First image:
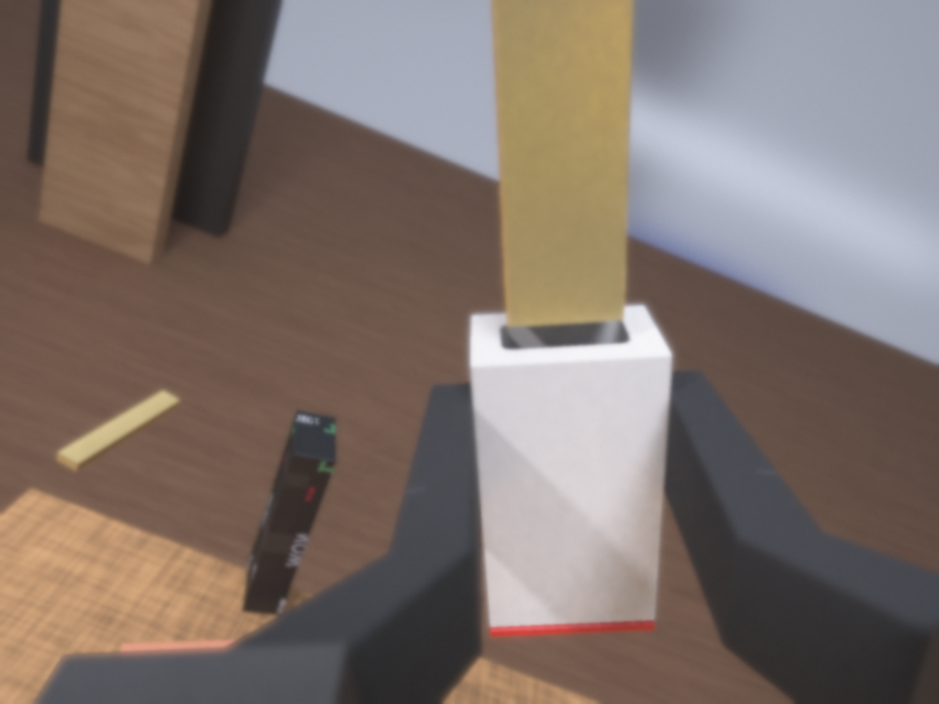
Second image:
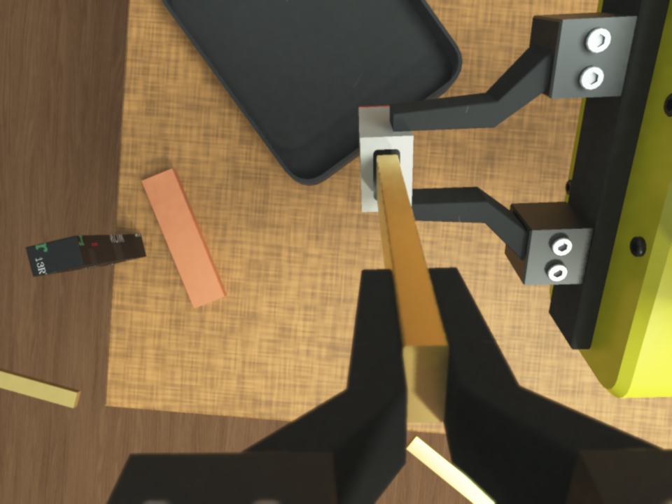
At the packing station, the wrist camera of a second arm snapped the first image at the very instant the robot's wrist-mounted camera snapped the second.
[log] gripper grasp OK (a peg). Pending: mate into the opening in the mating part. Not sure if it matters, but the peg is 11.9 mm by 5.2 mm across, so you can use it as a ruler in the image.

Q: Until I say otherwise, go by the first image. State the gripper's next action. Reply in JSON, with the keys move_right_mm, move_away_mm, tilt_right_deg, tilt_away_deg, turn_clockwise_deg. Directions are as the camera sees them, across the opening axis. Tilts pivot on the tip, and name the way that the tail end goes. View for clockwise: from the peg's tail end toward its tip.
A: {"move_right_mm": 0.0, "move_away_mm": 0.0, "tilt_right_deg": 0, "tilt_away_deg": 0, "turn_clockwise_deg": 0}

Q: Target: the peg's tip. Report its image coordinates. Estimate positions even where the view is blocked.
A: [563, 313]

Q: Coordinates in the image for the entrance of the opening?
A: [563, 333]

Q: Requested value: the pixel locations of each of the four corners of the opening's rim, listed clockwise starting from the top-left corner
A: [498, 324], [621, 317], [633, 343], [500, 351]

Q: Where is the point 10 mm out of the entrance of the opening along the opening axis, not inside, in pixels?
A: [562, 242]

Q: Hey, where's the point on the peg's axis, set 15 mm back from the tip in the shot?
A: [561, 168]

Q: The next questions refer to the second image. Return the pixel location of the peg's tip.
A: [387, 178]

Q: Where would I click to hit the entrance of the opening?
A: [386, 175]

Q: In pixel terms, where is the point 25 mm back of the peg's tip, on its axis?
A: [394, 219]

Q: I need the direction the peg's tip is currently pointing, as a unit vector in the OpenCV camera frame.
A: [0.03, -0.46, 0.89]

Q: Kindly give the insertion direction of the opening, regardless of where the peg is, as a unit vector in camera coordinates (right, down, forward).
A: [0.03, -0.46, 0.89]

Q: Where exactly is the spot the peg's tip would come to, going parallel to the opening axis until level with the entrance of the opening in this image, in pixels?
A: [386, 175]

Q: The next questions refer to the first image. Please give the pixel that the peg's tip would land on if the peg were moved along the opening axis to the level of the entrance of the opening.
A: [563, 333]
